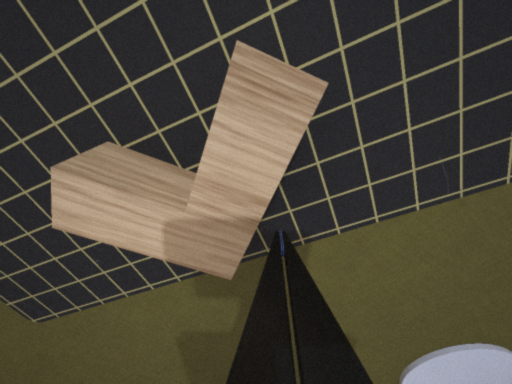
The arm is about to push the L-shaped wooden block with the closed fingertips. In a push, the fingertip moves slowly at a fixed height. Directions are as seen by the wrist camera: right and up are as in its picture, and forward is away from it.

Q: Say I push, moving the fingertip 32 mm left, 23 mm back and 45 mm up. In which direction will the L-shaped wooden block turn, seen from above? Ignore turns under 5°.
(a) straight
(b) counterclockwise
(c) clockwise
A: b
